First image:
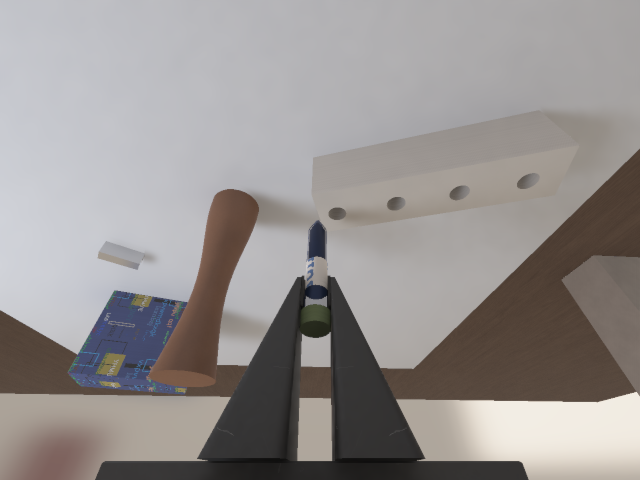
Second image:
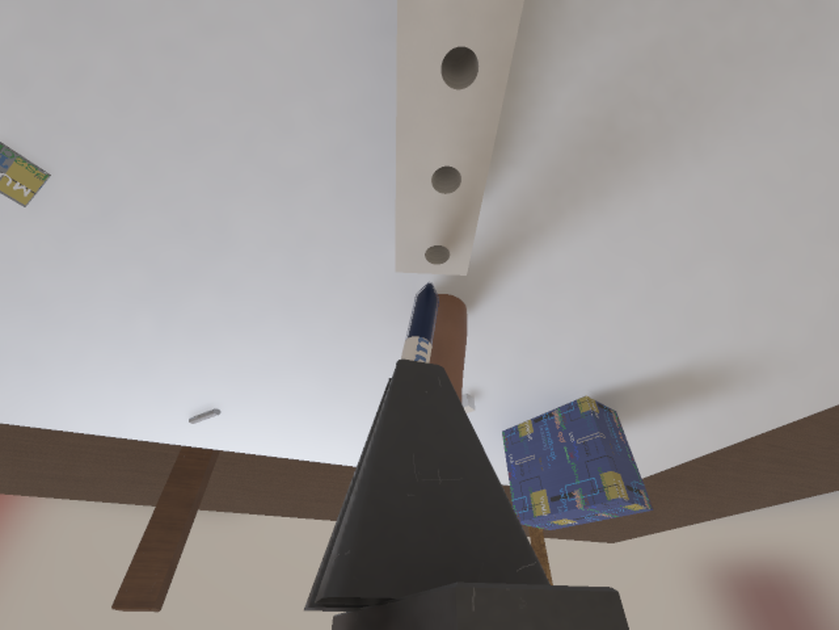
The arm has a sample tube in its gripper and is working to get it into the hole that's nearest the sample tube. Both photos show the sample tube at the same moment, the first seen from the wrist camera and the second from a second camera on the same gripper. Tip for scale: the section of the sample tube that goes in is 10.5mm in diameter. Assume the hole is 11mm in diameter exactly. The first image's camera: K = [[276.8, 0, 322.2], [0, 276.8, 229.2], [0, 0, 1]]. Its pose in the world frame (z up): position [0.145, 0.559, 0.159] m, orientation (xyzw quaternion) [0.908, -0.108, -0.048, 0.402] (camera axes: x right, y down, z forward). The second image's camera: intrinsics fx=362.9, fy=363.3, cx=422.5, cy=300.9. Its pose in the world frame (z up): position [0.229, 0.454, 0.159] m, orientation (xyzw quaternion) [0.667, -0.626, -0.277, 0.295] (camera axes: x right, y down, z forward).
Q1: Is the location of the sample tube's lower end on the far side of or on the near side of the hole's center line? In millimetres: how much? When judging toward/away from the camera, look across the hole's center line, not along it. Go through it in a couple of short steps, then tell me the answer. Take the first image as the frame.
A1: The first image: tip at (317, 221), hole at (337, 213)
The second image: tip at (430, 283), hole at (437, 255)
Let g be the gap along the axis, d the offset away from the first image's camera, and s the offset to the right in the first image
s ≈ -11.8 mm
In the first image it looks 4.1 mm out along the axis: 0.7 g + 0.71 d + 0.04 s = 4.1
In the second image it looks -3.8 mm across the axis (right is positive): 0.94 d + 0.33 s = -3.8
Solving: g = 6.4 mm, d = 0.1 mm
So: far side, 0.1 mm

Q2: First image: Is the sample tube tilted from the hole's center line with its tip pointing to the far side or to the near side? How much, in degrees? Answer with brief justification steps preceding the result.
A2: If it were straight, the sample tube would be seen about 46° from end-on
It's seen about 37° from end-on
Its back end leans 46 - 37 = 9° to the near side, so its tip points to the far side
So: far side, 9 degrees

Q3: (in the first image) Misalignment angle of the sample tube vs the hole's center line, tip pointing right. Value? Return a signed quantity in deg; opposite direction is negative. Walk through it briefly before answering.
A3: Tip at (317, 221)
50 mm back along its center line: (316, 287)
If it were straight, that would be at (316, 297)
The difference has a component of 0.2 px right
At about 2.13 px/mm, that's 0.2 / 2.13 = 0.1 mm
Its back end leans asin(0.1 / 50) = 0° that way
So: 0
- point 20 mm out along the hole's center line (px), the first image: (338, 238)
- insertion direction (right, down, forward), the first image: [0.00, -0.74, 0.67]
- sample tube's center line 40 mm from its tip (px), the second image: (415, 356)
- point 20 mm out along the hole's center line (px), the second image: (438, 287)
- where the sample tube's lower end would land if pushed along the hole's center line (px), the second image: (429, 274)
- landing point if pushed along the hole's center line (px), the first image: (318, 214)
